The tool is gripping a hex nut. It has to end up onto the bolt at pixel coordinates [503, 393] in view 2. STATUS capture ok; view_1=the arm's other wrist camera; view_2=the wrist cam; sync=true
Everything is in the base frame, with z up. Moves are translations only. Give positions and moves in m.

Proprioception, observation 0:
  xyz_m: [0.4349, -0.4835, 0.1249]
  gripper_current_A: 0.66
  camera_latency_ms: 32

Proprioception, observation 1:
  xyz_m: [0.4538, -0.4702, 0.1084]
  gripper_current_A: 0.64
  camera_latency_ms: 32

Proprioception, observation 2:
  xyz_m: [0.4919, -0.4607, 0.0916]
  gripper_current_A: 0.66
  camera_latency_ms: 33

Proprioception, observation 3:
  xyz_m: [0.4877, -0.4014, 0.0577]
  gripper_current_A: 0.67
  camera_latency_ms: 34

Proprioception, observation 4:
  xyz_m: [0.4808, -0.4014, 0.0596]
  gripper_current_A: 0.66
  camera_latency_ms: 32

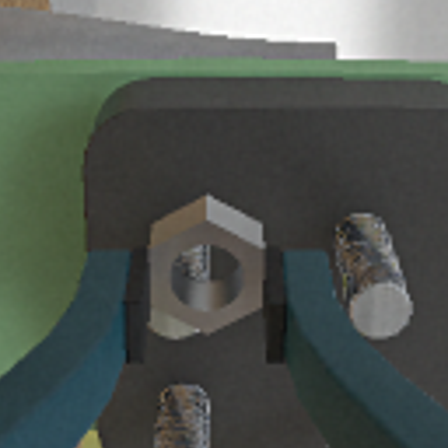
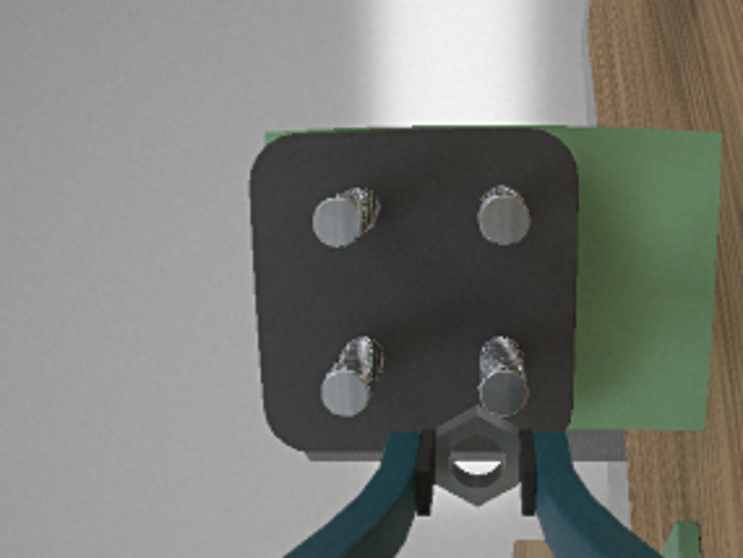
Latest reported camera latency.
32 ms
